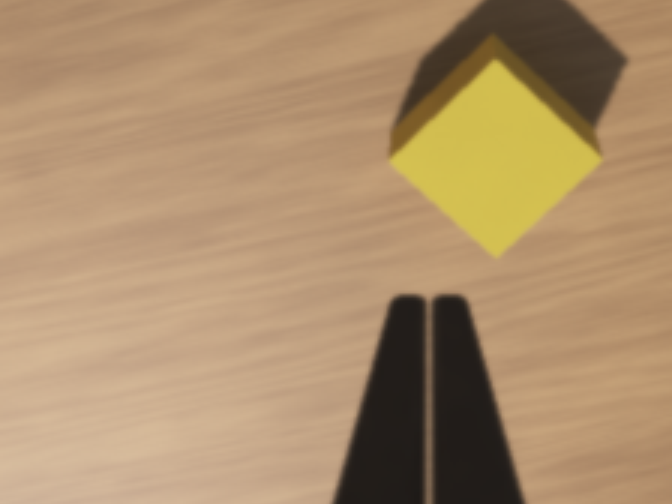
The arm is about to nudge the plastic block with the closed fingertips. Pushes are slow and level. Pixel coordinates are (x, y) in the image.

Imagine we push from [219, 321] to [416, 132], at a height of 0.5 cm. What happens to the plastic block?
It slides, and turns clockwise by about 25° (seen from above).
